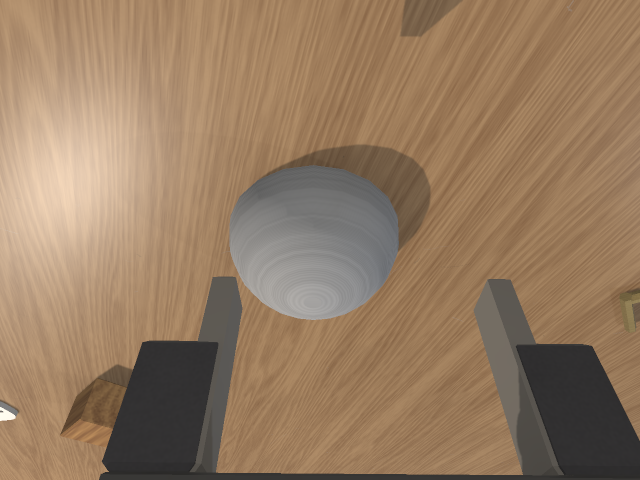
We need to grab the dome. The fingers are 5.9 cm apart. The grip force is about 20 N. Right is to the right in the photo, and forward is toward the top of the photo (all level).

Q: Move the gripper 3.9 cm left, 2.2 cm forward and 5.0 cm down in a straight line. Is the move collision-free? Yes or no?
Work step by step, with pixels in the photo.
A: Path of the gripper's tip: [359, 291] to [220, 108]
Height above the table: 5.8 cm to 0.8 cm
Nothing is in the way.
Answer: Yes
